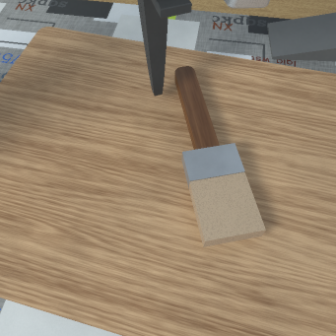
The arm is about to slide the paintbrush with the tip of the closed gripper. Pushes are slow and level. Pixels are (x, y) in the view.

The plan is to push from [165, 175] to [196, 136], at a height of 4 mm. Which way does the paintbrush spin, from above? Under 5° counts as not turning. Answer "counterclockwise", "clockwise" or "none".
clockwise

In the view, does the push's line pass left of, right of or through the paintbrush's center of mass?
Left of it

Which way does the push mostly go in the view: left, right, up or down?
up
